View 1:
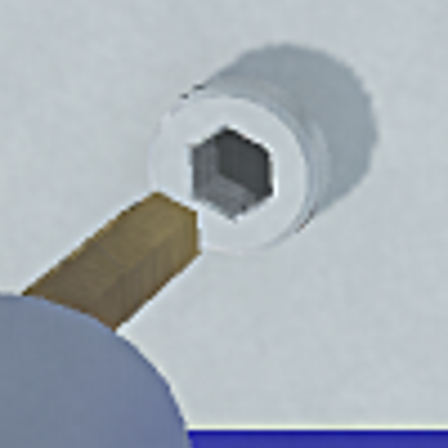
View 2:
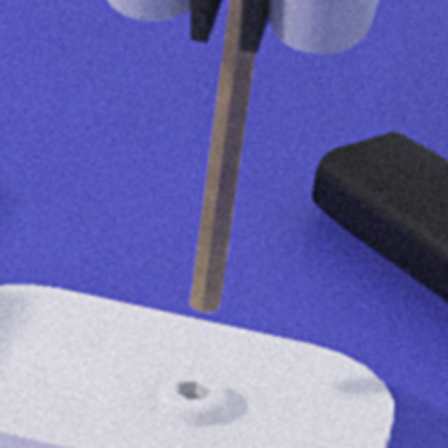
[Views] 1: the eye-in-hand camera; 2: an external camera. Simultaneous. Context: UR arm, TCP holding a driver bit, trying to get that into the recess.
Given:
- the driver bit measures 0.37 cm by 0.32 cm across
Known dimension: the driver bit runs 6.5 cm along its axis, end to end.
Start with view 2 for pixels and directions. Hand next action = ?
It's lined up and straight, so guide it straight in.
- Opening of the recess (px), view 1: [230, 172]
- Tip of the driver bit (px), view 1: [162, 231]
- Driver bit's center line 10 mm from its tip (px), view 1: [92, 291]
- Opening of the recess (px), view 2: [193, 389]
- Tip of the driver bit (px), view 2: [205, 305]
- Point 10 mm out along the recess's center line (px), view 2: [203, 314]
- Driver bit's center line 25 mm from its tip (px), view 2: [232, 104]
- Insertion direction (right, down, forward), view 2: [-0.06, 0.82, 0.57]
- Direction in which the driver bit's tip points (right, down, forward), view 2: [-0.06, 0.81, 0.58]
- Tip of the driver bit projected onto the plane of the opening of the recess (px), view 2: [193, 389]
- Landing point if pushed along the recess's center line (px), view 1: [231, 173]
